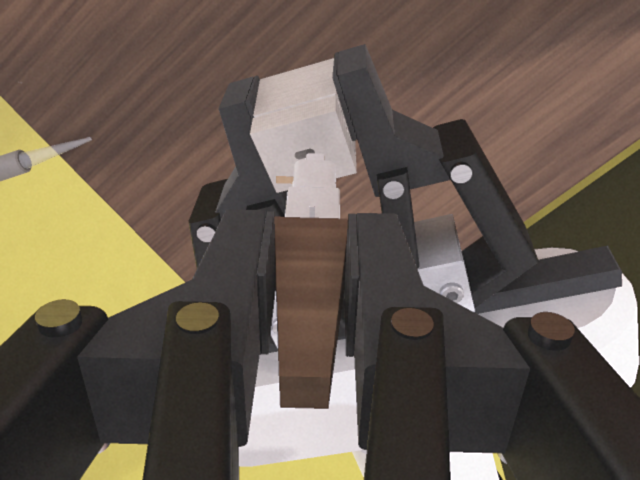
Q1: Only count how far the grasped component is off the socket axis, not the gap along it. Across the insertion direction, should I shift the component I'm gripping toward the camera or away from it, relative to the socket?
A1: I should shift it away from the camera.
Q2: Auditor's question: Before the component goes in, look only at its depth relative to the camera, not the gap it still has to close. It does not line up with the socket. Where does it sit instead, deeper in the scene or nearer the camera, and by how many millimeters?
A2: Nearer the camera, 1.6 mm
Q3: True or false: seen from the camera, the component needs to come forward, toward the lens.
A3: False
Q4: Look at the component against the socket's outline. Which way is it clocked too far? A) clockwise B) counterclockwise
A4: A
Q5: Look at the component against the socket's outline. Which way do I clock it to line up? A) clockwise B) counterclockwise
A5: B
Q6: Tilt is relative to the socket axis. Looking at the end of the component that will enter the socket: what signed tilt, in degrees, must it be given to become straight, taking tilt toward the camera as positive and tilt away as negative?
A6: 7.5°
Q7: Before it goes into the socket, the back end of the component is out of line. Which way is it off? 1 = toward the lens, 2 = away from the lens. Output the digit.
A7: 1
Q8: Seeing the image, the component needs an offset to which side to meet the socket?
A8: The left
